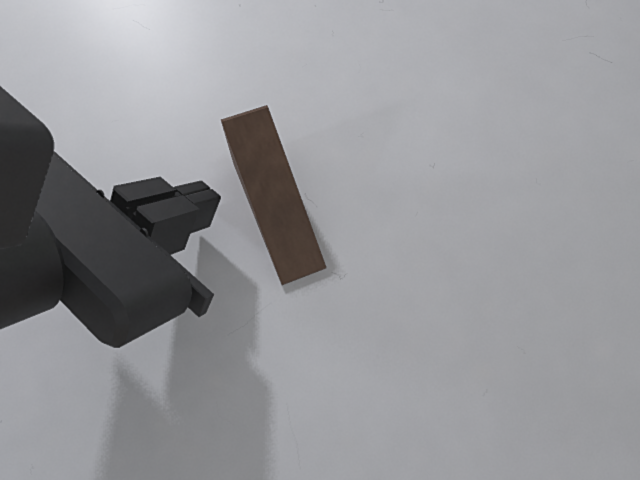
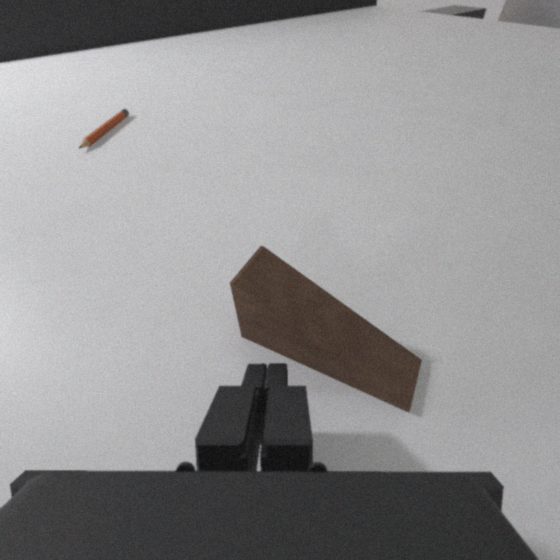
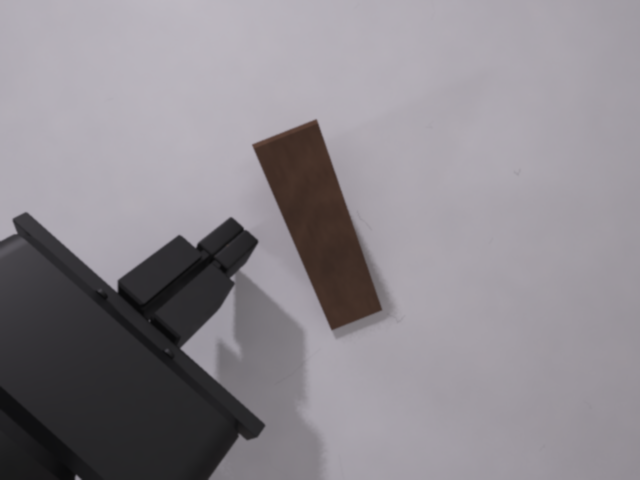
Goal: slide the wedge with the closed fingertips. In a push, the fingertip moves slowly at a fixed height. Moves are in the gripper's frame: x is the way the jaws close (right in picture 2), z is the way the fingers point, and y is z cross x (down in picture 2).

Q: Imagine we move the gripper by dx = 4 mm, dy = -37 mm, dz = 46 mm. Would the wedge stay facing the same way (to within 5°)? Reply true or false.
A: false

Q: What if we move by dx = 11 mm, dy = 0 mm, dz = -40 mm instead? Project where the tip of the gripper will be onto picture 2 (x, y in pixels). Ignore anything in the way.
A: [292, 444]
